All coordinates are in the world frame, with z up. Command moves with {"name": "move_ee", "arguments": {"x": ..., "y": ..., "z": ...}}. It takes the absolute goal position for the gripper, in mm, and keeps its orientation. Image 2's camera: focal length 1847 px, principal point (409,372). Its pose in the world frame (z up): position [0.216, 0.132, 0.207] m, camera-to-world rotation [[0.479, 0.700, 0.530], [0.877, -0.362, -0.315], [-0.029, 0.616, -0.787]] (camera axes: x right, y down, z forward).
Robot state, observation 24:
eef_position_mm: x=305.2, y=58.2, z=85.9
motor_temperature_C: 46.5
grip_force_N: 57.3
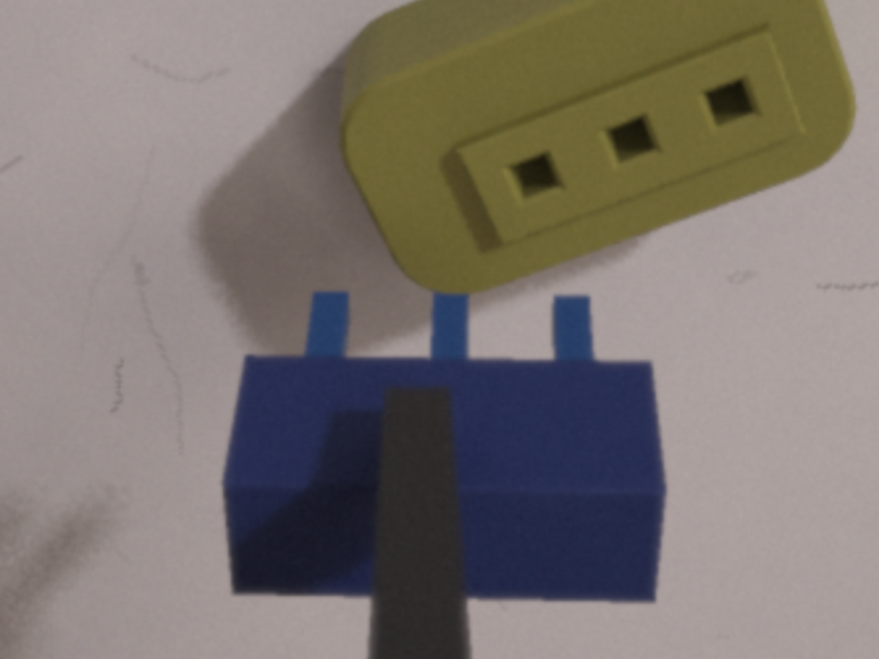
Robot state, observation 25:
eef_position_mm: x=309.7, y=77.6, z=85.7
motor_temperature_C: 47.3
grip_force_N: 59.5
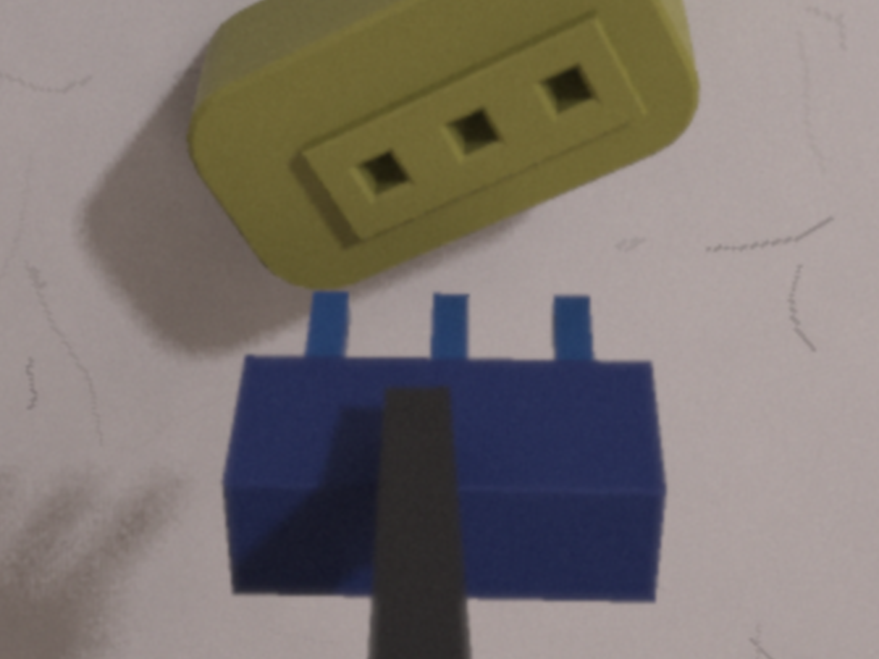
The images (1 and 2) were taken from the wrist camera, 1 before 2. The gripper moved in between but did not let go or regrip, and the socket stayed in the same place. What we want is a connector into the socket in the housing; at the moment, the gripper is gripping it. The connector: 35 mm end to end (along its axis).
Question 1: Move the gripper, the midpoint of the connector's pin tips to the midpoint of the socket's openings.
{"name": "move_ee", "arguments": {"x": 311.4, "y": 79.1, "z": 50.8}}

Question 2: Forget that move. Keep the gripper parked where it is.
{"name": "move_ee", "arguments": {"x": 309.7, "y": 77.6, "z": 85.7}}
